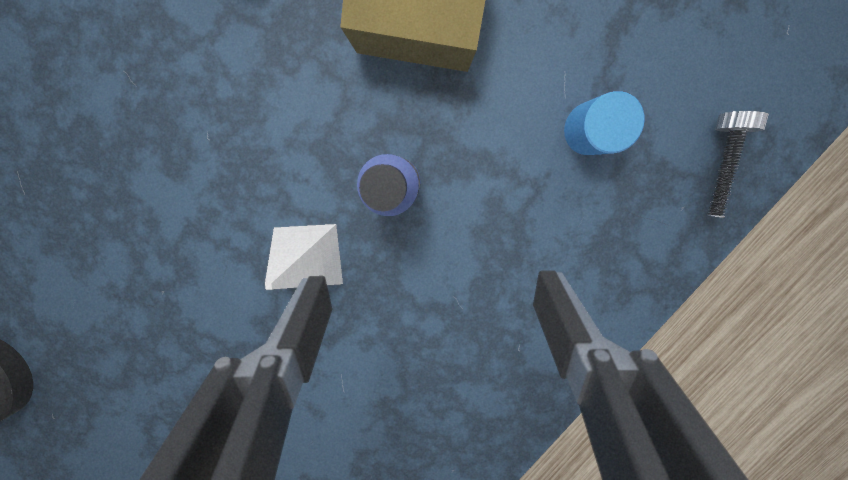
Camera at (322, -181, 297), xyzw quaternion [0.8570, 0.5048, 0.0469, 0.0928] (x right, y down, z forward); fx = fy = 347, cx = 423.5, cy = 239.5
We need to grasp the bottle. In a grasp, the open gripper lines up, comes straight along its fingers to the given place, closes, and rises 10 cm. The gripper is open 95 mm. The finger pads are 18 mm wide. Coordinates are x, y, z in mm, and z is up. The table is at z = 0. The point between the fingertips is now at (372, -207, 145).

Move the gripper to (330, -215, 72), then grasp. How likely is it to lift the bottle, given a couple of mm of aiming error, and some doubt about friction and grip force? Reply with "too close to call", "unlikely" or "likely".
likely

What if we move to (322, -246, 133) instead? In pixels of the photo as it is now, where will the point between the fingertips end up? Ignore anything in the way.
(311, 233)

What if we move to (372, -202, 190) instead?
(445, 330)

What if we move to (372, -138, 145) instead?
(569, 218)

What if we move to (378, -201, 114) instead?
(446, 275)
